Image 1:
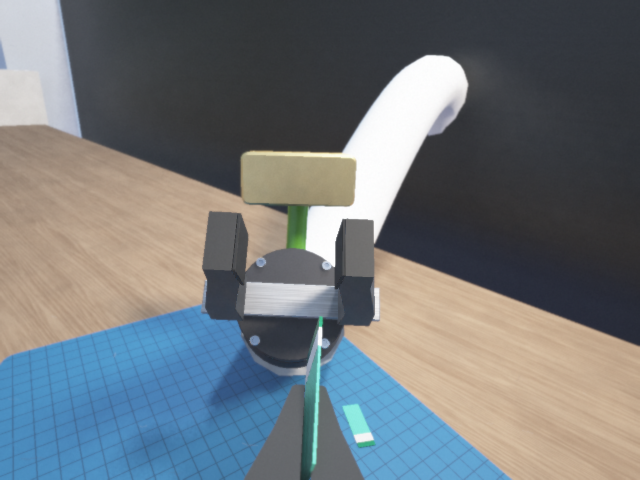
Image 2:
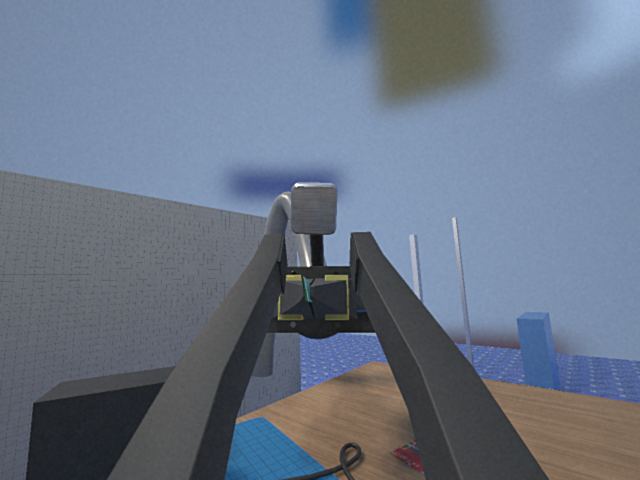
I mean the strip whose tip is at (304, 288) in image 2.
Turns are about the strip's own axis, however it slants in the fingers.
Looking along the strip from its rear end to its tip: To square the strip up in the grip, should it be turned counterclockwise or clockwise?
counterclockwise

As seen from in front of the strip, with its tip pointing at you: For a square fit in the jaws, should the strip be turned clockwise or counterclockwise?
clockwise
